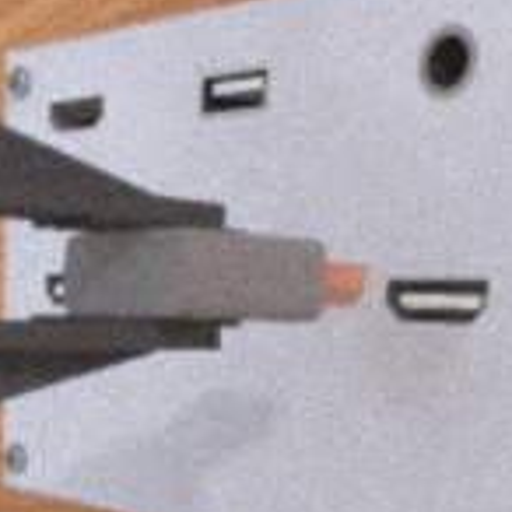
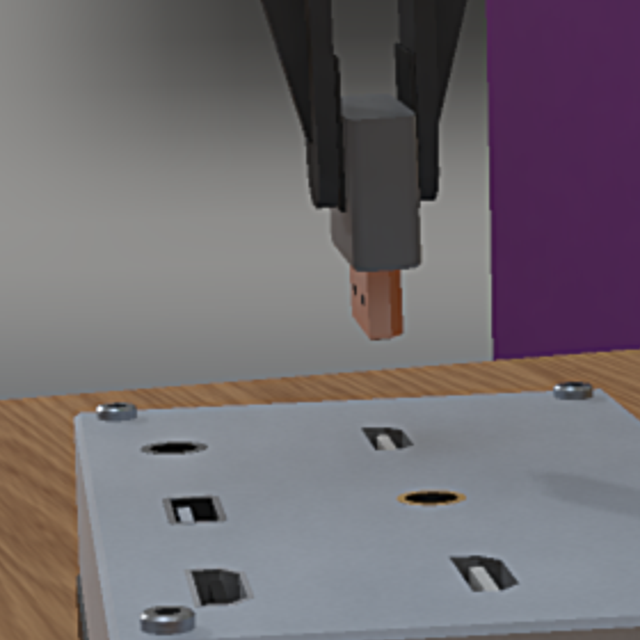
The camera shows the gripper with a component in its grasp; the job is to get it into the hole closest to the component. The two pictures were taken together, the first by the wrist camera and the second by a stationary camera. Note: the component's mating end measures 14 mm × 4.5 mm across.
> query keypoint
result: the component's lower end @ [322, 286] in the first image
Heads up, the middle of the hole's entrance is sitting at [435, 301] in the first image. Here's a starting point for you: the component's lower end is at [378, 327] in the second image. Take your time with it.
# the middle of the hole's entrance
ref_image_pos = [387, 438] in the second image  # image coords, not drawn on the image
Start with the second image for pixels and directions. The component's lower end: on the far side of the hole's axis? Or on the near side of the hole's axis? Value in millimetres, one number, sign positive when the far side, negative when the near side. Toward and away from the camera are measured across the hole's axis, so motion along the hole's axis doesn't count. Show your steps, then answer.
The second image: tip at [378, 327], hole at [387, 438]
The first image: tip at [322, 286], hole at [435, 301]
Let g be the gap along the axis, d the offset away from the second image's camera, and s the offset to the right in the second image
s ≈ -0.8 mm
In the second image it looks 13.5 mm out along the axis: 0.98 g + 0.2 d = 13.5
In the first image it looks 12.2 mm out along the axis: 0.62 g - 0.78 d + 0.11 s = 12.2
Solving: g = 14.6 mm, d = -4.1 mm
=> -4.1
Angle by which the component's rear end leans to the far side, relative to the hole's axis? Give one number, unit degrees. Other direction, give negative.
-4
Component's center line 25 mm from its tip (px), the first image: [139, 274]
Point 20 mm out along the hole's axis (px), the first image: [315, 299]
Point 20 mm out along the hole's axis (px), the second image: [384, 278]
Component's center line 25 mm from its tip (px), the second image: [369, 125]
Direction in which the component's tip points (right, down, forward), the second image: [0.05, 0.98, 0.19]
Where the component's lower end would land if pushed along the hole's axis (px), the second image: [381, 444]
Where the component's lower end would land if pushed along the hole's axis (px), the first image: [408, 288]
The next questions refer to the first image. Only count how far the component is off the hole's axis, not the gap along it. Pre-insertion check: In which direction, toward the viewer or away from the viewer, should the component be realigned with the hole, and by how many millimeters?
Toward the viewer, 4.0 mm
